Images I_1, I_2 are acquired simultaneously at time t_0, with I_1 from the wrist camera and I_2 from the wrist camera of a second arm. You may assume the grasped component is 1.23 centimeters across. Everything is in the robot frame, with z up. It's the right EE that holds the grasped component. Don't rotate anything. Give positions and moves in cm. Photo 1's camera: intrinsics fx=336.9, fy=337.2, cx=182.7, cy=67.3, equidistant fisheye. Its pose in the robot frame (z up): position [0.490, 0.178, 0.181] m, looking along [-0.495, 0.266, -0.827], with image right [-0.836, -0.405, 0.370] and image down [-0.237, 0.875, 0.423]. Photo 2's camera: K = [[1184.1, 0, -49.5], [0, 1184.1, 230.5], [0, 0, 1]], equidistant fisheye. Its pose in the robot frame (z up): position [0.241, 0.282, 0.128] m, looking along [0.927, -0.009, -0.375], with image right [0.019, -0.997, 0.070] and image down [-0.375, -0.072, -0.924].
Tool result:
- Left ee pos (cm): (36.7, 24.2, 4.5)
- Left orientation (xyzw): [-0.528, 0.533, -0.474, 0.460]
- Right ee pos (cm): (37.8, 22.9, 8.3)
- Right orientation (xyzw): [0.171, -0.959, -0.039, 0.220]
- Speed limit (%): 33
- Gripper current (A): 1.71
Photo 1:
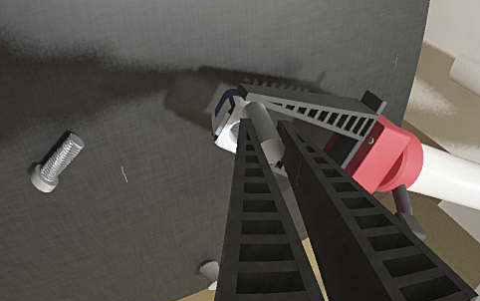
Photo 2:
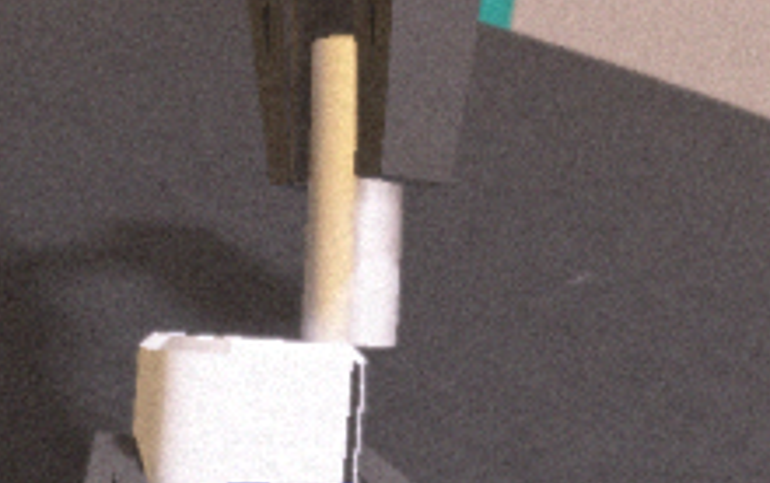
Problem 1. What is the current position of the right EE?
(37.8, 22.9, 8.3)
